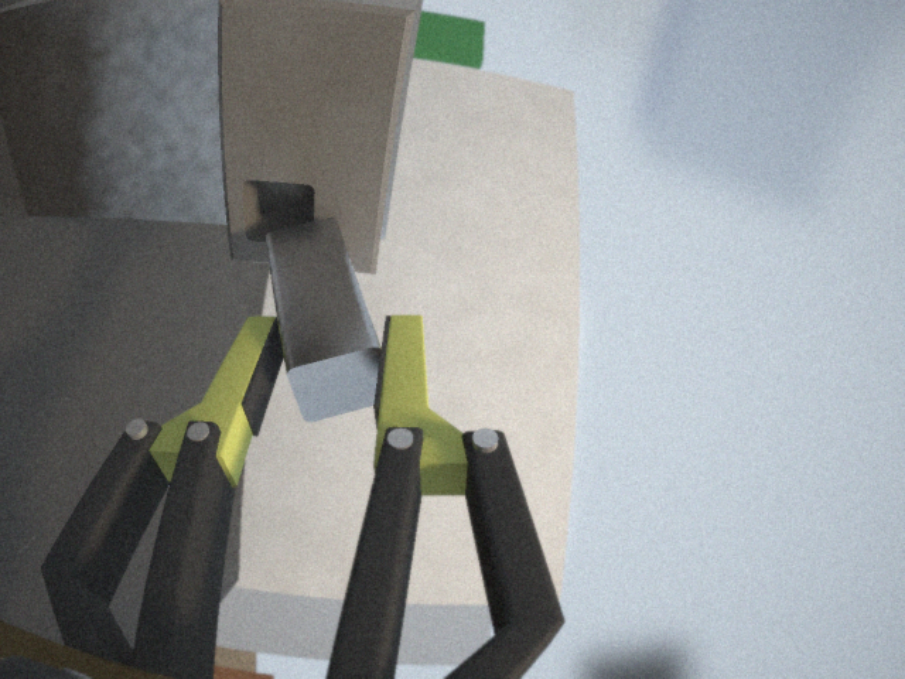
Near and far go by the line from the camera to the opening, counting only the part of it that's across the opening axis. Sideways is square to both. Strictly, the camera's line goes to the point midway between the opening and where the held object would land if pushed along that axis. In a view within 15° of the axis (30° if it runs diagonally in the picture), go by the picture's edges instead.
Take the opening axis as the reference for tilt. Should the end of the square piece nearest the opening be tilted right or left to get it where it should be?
right

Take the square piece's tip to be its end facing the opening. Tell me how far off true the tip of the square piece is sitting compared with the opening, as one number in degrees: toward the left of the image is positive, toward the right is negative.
17.4°

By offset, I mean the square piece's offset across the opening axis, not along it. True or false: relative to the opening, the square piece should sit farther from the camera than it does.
False

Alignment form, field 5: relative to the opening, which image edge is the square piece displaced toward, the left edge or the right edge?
Right edge

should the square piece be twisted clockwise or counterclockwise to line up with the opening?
clockwise

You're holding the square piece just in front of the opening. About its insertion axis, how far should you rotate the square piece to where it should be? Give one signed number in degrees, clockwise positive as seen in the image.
+10.2°
